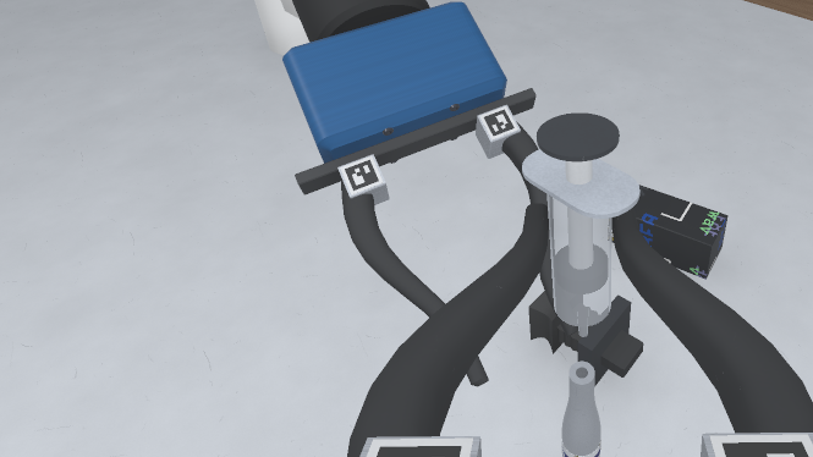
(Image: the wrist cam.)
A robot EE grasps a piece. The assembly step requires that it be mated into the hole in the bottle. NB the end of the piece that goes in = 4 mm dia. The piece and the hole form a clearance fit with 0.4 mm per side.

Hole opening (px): x=581, y=372
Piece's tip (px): x=583, y=333
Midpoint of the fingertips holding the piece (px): x=579, y=213
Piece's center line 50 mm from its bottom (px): x=580, y=225
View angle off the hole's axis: 34°
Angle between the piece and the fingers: 76°
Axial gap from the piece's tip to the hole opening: 0.0329 m
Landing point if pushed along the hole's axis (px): x=582, y=387
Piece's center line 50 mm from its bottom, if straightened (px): x=584, y=230
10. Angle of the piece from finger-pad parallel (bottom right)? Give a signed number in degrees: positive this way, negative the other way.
2
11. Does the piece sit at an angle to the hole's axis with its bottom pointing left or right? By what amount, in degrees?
Right, 1°
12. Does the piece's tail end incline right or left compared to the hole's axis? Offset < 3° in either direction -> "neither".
neither
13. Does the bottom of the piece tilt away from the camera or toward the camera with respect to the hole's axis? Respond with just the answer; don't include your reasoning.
Toward
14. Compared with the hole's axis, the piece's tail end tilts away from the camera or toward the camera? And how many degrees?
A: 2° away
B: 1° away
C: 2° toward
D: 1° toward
A
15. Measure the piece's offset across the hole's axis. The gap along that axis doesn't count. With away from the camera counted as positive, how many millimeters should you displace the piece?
6.4 mm
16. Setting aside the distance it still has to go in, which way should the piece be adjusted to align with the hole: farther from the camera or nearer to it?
Farther
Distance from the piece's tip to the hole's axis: 0.0064 m
